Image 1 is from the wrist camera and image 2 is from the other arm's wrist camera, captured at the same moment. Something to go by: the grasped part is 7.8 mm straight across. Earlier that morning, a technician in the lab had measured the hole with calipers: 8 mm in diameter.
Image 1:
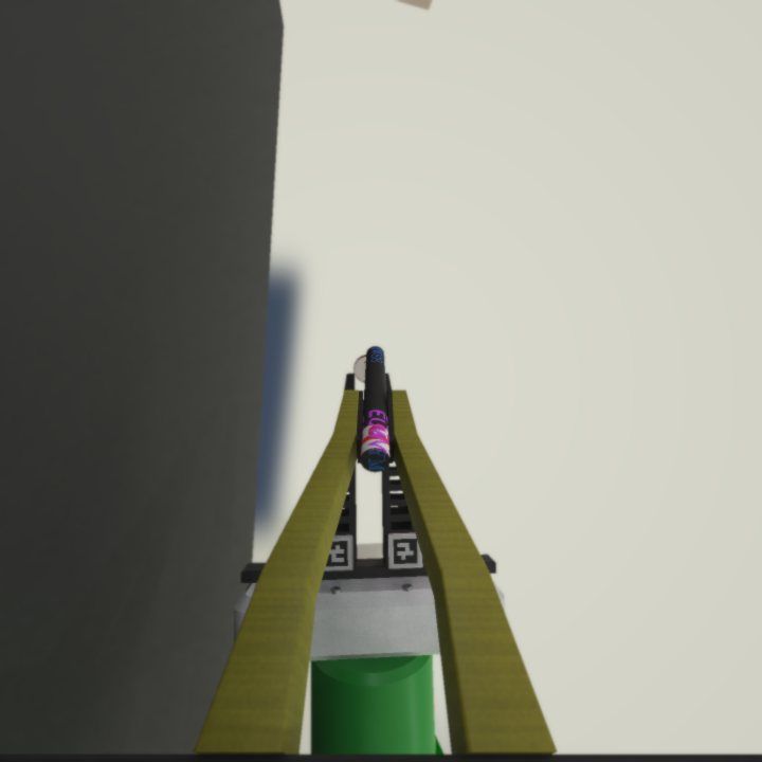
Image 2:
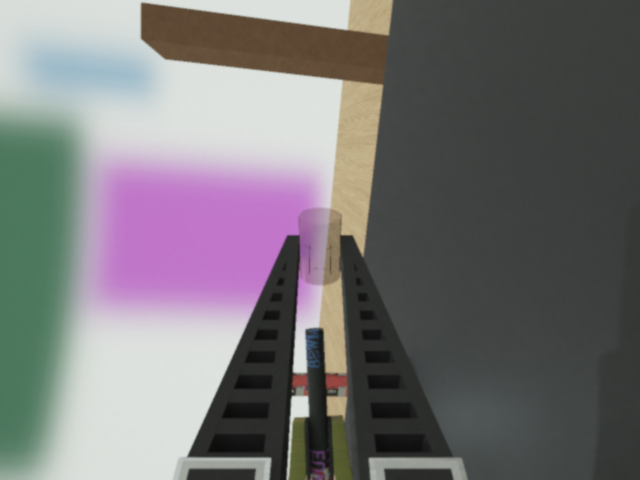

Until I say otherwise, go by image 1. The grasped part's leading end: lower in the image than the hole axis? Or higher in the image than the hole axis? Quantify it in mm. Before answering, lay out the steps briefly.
Tip at [375, 354], hole at [368, 368]
Gap along the axis ≈ 29.7 mm
Pushed straight in, it lands at [372, 357]
Its miss has a component of 11.3 px toward the top of the picture
Scale that way ≈ 1.94 px/mm
Offset = 11.3 / 1.94 = 5.8 mm
So: higher, 5.8 mm
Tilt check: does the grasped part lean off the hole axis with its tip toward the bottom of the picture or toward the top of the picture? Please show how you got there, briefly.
Tip at [375, 354]
50 mm back along its center line: [375, 423]
If it were straight, that would be at [383, 344]
The difference has a component of 80.2 px toward the bottom of the picture
At about 3.39 px/mm, that's 80.2 / 3.39 = 23.7 mm
Its tail end leans asin(23.7 / 50) = 28° that way, so its tip points toward the top of the picture
So: up
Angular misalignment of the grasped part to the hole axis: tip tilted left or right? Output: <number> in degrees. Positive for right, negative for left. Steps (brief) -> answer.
Tip at [375, 354]
50 mm back along its center line: [375, 423]
If it were straight, that would be at [383, 344]
The difference has a component of 7.0 px left
At about 3.38 px/mm, that's 7.0 / 3.38 = 2.1 mm
Its tail end leans asin(2.1 / 50) = 2° that way, so its tip points right
So: 2
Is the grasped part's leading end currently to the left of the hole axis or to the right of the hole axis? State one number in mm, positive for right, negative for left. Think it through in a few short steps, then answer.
Tip at [375, 354], hole at [368, 368]
Gap along the axis ≈ 29.7 mm
Pushed straight in, it lands at [372, 357]
Its miss has a component of 4.5 px right
Scale that way ≈ 1.94 px/mm
Offset = 4.5 / 1.94 = 2.3 mm
So: 2.3
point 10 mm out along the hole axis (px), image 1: [368, 368]
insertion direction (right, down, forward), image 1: [-0.05, -0.02, 1.00]
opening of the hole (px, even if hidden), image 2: [319, 274]
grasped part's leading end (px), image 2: [314, 329]
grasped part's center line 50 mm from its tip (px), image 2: [319, 451]
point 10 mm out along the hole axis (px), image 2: [319, 297]
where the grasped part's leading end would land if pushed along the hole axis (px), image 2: [313, 266]
